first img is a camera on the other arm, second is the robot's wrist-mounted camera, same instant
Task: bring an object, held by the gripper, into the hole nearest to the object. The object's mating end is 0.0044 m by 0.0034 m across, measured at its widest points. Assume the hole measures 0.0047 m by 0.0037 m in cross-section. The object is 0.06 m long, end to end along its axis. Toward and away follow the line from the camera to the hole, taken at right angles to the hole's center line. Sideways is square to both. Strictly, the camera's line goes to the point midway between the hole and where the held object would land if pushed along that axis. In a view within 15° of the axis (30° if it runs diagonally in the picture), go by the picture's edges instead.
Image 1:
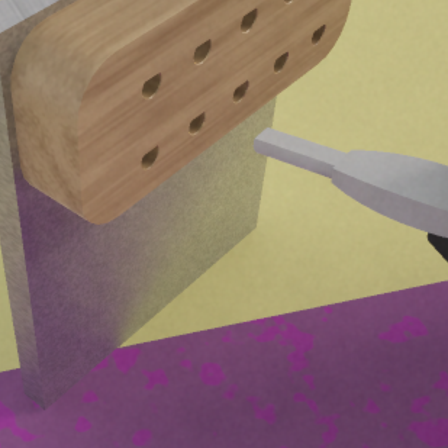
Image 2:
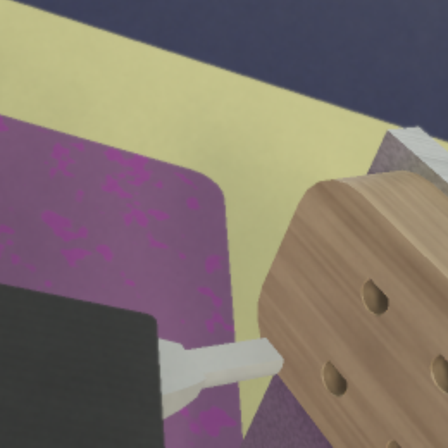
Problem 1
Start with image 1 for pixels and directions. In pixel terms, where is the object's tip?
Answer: (260, 139)
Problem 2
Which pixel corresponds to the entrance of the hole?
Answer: (152, 85)
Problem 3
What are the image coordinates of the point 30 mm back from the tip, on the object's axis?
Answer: (445, 201)
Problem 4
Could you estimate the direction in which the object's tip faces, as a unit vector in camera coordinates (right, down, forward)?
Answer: [-0.72, -0.38, 0.58]
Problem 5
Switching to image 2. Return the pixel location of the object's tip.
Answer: (270, 355)
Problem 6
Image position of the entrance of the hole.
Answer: (374, 296)
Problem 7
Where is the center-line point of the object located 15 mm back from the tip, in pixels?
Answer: (183, 371)
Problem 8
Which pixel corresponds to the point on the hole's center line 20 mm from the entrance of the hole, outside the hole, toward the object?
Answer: (266, 322)
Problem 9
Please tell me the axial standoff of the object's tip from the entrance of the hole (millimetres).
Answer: 20.4 mm
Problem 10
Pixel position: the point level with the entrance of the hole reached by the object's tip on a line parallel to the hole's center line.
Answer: (381, 327)
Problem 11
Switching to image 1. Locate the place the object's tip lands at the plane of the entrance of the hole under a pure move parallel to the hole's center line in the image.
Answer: (162, 91)
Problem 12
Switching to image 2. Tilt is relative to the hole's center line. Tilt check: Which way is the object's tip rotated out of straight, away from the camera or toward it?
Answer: The tip is rotated 7° away from the camera.
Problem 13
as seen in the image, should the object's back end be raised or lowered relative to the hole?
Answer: it should be lowered.
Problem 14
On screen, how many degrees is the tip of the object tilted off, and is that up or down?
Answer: 3°, down
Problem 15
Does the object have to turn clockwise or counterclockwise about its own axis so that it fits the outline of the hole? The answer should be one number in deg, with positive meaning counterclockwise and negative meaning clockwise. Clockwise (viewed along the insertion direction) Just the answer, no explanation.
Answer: -1
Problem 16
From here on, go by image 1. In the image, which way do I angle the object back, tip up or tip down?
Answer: Tip up
